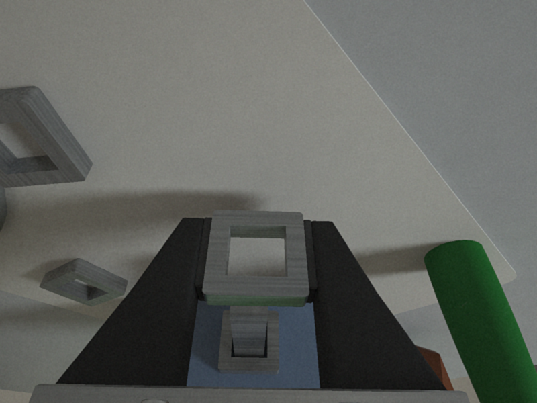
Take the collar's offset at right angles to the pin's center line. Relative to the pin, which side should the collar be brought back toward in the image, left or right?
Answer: Left

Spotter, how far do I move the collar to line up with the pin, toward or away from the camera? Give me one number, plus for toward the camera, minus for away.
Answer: -2 mm
